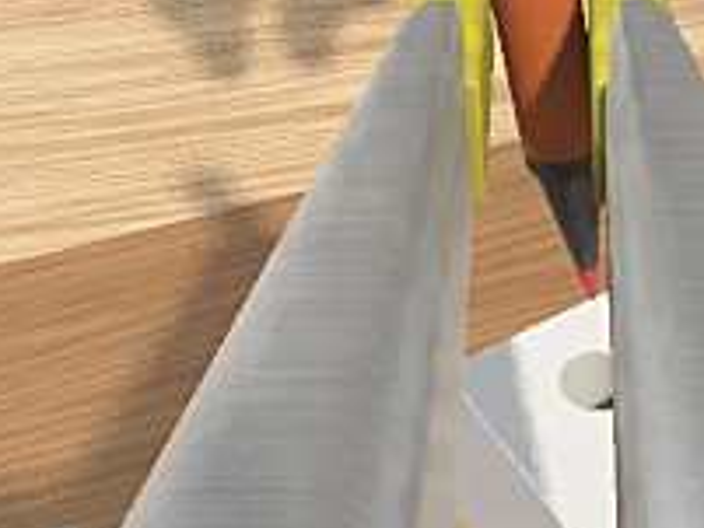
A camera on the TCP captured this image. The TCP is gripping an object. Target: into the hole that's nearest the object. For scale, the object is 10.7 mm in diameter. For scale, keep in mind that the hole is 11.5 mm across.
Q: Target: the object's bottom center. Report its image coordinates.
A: (593, 297)

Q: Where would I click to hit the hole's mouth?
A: (598, 380)

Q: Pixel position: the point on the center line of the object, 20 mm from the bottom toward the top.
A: (572, 185)

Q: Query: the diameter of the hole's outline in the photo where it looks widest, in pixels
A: 79

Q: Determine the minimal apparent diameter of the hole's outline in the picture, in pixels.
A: 60

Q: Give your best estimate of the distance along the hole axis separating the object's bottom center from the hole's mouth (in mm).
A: 19

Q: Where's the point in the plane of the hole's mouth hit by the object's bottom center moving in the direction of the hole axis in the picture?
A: (593, 392)

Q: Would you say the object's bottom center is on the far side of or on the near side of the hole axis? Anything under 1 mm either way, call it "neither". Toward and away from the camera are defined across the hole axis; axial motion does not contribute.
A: near side

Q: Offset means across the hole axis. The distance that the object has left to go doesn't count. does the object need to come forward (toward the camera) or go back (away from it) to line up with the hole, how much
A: back, 2 mm

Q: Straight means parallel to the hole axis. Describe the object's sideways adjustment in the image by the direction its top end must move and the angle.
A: Right, 8°

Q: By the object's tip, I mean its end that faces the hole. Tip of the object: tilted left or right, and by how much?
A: Right by 8°
